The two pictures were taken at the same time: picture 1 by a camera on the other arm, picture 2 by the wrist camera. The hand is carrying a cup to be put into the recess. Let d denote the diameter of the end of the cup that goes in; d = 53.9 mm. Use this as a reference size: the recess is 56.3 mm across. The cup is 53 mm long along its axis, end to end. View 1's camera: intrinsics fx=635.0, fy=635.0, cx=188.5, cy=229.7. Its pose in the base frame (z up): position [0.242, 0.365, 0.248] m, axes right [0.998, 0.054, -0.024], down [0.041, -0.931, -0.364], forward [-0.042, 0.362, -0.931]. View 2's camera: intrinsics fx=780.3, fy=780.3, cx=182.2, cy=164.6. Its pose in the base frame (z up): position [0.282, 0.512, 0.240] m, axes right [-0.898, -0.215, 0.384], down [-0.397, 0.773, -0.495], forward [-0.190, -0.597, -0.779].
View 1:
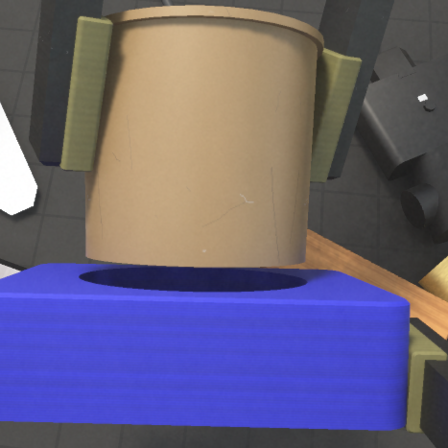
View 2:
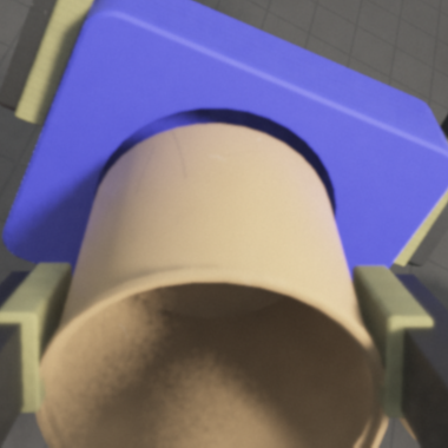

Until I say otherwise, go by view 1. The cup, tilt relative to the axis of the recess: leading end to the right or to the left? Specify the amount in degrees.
0°

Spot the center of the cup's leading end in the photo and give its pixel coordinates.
(195, 257)

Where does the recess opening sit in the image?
(192, 277)

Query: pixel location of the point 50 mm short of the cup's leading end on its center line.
(200, 55)

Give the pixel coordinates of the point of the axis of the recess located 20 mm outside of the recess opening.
(194, 197)

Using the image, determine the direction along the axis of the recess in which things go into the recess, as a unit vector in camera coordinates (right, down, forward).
[-0.02, 1.00, 0.03]

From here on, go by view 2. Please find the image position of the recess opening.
(213, 215)

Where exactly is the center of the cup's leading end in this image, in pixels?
(211, 228)

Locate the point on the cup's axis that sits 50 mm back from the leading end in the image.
(210, 401)

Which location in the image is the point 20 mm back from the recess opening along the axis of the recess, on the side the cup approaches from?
(213, 270)

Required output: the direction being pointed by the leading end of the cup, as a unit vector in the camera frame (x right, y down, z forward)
[0.03, -0.52, 0.85]

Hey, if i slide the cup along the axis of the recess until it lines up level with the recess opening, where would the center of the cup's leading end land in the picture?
(211, 215)

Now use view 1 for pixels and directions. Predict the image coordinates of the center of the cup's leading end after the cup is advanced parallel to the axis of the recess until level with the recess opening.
(194, 277)
